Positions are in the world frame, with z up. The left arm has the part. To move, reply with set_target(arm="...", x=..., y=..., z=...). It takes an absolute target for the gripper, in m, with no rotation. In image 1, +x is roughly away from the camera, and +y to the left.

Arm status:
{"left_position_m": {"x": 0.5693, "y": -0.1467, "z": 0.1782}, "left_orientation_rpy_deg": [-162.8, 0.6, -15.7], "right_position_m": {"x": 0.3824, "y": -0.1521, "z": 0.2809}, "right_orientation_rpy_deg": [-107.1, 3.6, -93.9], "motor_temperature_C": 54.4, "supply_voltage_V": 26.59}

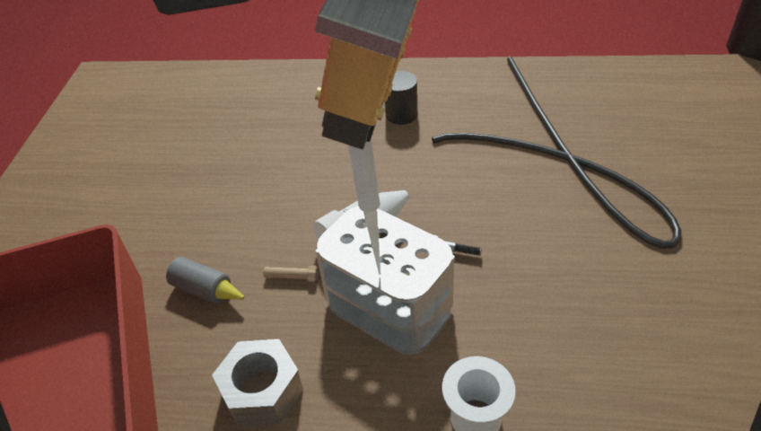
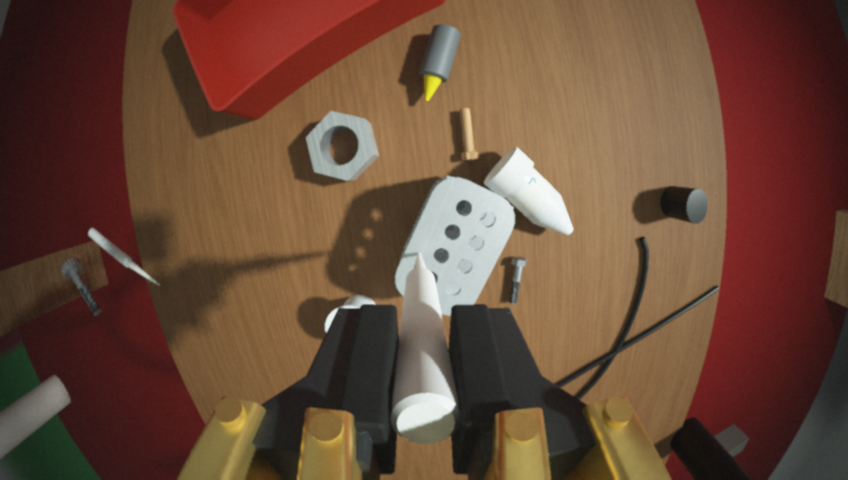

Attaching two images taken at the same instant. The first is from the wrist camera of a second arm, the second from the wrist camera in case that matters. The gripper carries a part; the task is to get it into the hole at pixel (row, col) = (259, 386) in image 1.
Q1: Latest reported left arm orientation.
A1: [-162.8, 0.6, -15.7]
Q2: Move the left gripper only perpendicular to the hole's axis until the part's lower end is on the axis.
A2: set_target(arm="left", x=0.5798, y=-0.1510, z=0.1782)
